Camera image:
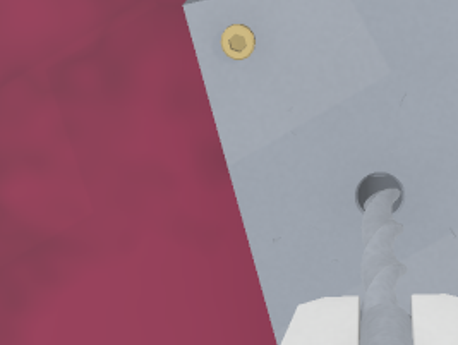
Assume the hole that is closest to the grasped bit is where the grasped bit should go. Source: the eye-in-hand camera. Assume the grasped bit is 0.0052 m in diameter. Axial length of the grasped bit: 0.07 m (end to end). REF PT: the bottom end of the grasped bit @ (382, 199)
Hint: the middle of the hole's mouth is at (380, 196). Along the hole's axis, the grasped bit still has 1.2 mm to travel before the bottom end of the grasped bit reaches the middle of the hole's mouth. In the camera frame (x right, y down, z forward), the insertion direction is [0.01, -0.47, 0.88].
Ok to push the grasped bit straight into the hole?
Yes. It's lined up and straight, so guide it straight in.
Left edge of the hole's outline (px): (357, 197)
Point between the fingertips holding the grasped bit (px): (385, 306)
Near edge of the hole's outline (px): (379, 174)
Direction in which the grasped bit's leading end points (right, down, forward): [0.01, -0.48, 0.88]
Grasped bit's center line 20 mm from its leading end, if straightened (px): (383, 256)
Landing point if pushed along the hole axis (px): (381, 196)
